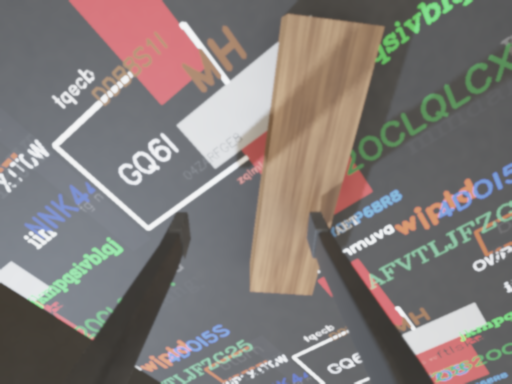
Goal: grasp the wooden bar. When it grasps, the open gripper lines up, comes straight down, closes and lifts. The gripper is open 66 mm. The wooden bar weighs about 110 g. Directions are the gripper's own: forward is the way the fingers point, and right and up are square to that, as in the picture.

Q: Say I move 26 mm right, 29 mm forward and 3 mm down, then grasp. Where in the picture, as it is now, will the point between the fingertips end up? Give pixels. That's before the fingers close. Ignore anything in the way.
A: (288, 204)

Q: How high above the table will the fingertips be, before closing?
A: 3 mm

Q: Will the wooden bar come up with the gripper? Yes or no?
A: Yes
